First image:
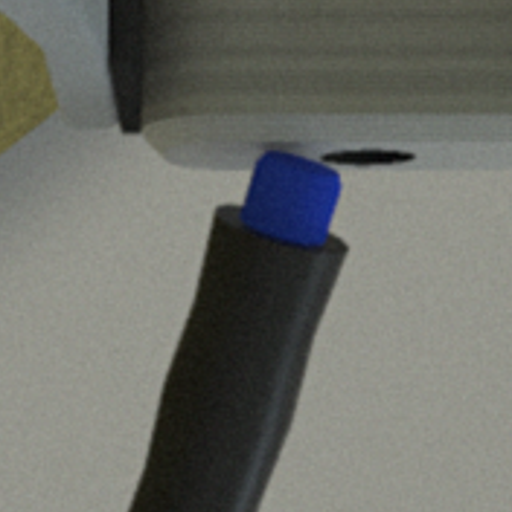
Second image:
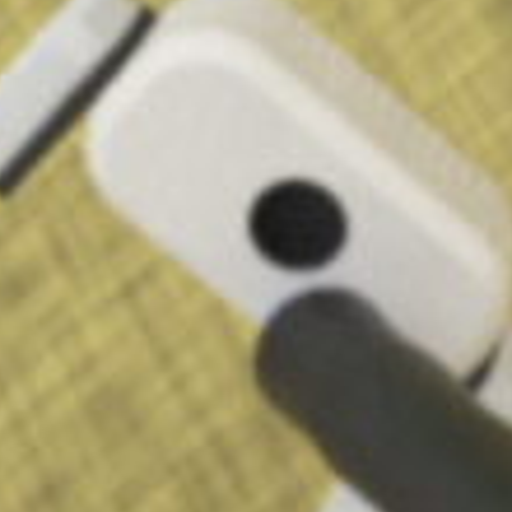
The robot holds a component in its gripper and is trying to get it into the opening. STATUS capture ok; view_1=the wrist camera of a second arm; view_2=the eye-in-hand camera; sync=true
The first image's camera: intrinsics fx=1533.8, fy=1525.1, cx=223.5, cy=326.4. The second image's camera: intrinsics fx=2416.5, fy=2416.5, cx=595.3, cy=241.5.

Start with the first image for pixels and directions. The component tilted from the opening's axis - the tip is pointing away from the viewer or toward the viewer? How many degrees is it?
Toward, 19°
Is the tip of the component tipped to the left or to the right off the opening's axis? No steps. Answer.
Right
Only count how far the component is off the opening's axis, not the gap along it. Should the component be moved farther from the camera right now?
Yes
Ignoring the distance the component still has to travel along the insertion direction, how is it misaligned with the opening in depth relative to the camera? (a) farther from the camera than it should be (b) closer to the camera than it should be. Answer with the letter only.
b
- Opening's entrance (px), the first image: (367, 157)
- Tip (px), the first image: (302, 163)
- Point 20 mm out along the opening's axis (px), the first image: (368, 393)
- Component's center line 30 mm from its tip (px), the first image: (199, 493)
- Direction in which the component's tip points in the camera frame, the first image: [0.28, -0.92, -0.28]
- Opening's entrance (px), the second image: (297, 225)
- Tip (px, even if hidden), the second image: (299, 332)
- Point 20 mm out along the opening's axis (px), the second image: (263, 325)
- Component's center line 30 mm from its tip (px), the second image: (437, 465)
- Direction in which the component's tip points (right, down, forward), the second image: [-0.43, -0.27, 0.86]
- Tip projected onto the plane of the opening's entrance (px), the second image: (301, 325)
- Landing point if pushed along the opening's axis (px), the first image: (302, 144)
